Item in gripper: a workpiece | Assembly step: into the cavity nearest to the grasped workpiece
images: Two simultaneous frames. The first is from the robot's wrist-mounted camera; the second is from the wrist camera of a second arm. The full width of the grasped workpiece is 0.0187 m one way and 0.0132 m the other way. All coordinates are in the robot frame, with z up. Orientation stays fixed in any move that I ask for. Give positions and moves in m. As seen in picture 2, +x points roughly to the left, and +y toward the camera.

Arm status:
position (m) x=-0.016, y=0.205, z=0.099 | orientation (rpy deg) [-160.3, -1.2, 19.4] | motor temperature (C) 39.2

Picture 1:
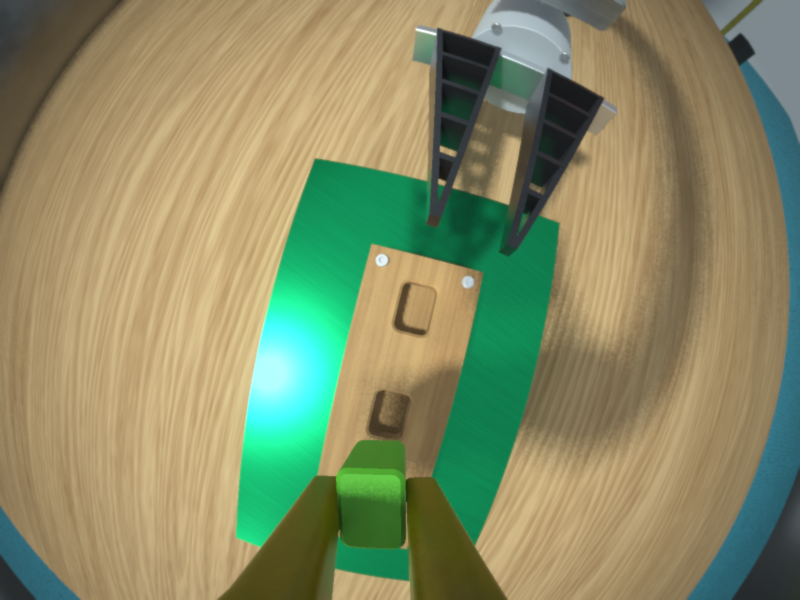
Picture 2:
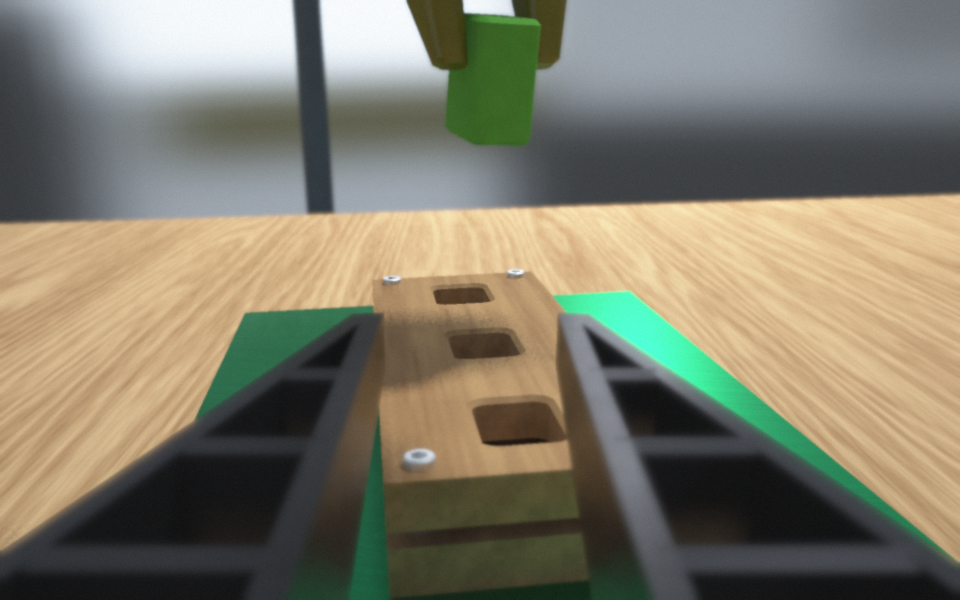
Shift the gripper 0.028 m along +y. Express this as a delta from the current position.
x=0.000, y=0.028, z=0.000

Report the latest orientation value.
[-160.3, -1.2, 19.4]

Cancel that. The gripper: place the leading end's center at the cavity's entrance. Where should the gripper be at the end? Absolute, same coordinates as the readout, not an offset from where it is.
x=-0.014, y=0.209, z=0.056
